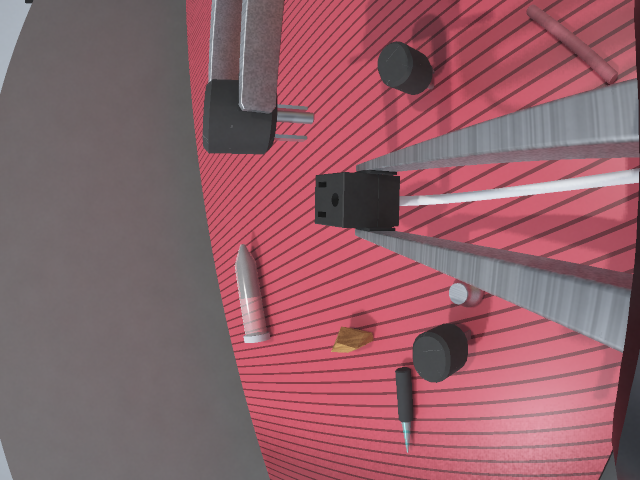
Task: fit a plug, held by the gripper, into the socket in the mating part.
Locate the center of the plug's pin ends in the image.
(309, 121)

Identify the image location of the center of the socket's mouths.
(327, 199)

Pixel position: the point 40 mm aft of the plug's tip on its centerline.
(209, 117)

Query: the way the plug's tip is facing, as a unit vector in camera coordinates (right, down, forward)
[0.96, -0.01, 0.29]

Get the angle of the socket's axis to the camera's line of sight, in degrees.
60.7°

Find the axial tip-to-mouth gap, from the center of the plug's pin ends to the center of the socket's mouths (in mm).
8.5 mm

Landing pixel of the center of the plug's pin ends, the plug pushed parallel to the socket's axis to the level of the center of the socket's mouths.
(327, 124)

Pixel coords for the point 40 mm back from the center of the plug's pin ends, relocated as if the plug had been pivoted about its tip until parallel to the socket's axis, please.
(211, 113)

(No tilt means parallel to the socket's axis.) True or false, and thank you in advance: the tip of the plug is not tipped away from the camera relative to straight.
True

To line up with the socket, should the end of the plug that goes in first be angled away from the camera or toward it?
away

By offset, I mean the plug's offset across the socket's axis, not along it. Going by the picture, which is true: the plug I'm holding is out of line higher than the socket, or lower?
higher
